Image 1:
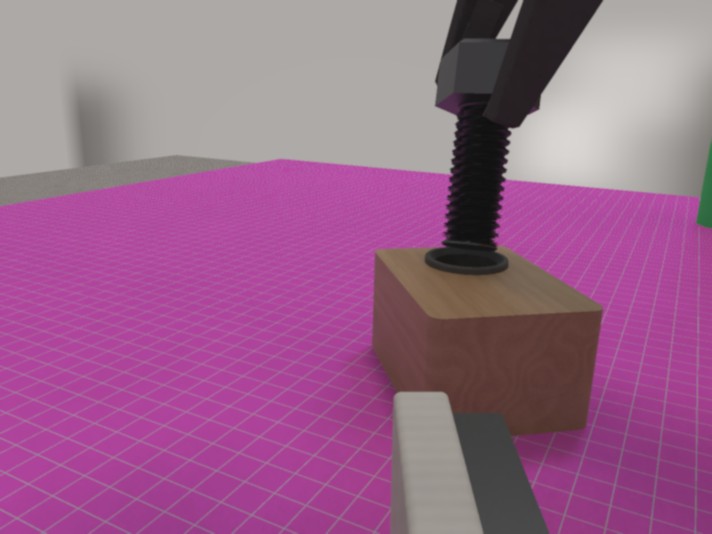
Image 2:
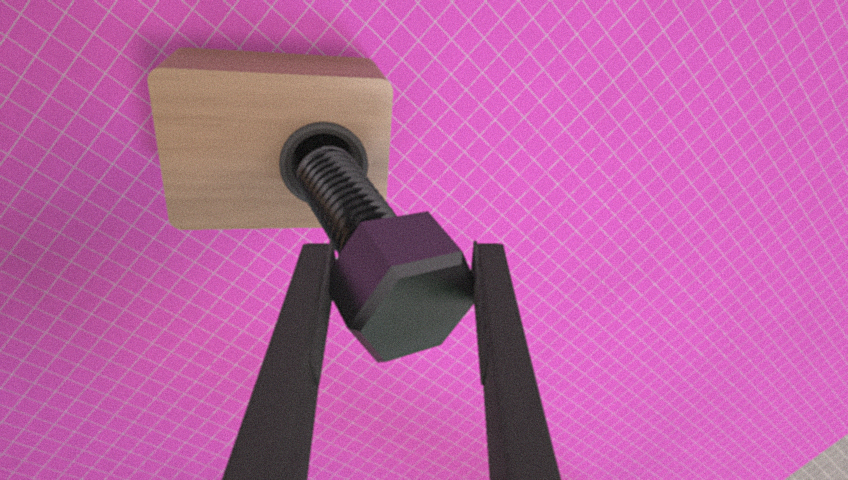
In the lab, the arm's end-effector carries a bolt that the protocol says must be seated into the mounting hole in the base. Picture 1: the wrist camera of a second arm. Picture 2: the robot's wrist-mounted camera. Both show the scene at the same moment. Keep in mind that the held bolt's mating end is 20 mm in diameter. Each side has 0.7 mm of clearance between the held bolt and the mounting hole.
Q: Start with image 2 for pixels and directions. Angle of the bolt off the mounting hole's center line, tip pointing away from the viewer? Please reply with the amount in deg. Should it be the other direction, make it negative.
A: -12
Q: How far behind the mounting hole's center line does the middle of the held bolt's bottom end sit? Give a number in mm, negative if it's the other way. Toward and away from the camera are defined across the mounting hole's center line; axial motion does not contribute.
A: 0.6
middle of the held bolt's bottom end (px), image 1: [468, 247]
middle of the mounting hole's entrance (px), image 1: [466, 256]
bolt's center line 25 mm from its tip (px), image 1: [477, 176]
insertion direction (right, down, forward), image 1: [-0.02, 0.96, 0.29]
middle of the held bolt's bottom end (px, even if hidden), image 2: [325, 172]
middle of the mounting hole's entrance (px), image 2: [324, 166]
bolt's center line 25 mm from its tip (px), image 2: [354, 214]
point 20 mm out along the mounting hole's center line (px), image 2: [328, 190]
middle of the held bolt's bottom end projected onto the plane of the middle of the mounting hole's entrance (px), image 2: [324, 168]
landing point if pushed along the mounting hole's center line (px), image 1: [468, 256]
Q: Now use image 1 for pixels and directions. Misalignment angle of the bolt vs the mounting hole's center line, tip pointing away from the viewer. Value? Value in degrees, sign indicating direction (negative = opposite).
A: -19
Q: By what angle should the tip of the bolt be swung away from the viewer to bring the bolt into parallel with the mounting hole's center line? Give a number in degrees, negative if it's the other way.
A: 19
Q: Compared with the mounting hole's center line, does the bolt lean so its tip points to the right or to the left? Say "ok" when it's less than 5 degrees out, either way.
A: ok
